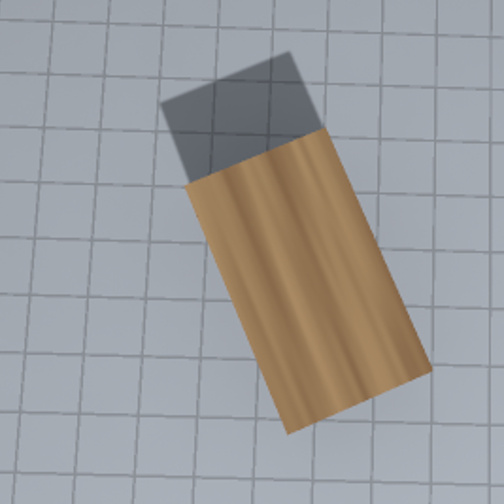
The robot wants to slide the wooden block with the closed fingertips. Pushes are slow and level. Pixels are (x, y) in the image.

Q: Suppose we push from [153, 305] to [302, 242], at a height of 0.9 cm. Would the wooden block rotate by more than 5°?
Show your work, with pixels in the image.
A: In the image, it goes mostly right.
The center of mass is at [308, 281].
The push's line passes above the center of mass.
Pushing right, above the center of mass, turns it clockwise.
Answer: Yes.
